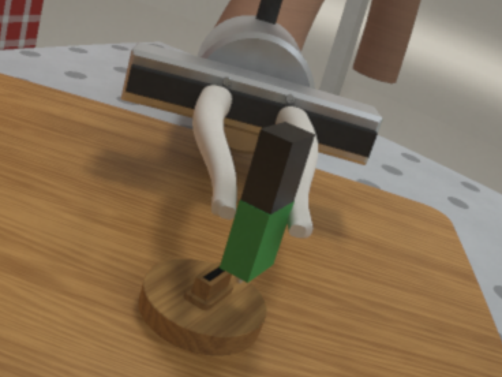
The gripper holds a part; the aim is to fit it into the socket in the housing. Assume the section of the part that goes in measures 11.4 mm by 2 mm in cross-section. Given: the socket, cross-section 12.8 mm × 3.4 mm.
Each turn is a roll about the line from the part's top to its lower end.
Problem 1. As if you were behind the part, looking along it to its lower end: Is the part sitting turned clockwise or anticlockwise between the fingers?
clockwise

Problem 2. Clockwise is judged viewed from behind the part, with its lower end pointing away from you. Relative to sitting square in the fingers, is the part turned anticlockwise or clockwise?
clockwise

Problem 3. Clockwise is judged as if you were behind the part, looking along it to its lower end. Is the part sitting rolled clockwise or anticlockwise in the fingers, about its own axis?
clockwise
